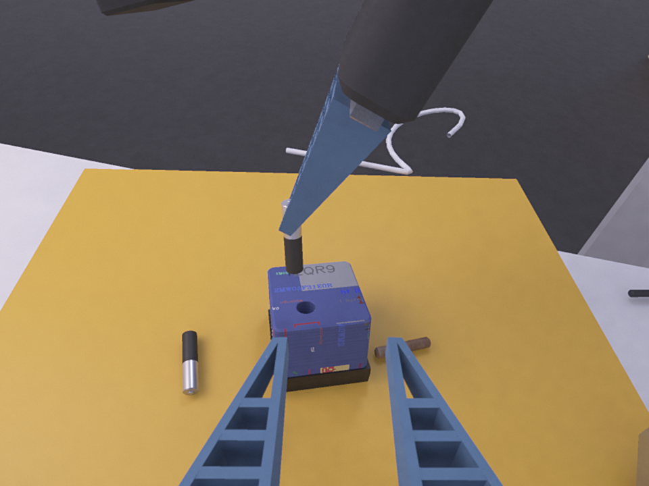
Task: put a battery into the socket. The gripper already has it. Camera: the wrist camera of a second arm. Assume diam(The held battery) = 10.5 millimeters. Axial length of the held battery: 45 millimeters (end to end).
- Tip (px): [294, 269]
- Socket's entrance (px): [305, 306]
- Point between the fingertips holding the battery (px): [286, 225]
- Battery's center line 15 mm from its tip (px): [293, 248]
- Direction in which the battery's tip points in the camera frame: [0.01, 0.86, 0.50]
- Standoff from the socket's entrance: 32.1 mm
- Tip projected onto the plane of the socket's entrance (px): [295, 310]
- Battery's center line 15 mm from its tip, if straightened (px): [294, 248]
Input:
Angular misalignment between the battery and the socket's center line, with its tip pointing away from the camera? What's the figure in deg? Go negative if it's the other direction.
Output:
-2
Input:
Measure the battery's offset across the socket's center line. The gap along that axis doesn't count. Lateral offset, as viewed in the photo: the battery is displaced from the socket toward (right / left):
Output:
Left
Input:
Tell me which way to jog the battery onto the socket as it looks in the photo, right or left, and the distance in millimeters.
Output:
Right, 6.6 millimeters
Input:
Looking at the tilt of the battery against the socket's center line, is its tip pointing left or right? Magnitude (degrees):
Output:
2° right
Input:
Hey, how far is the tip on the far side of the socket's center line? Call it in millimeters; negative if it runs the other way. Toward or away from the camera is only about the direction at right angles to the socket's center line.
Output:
-3.2
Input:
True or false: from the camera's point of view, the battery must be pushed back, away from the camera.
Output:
True
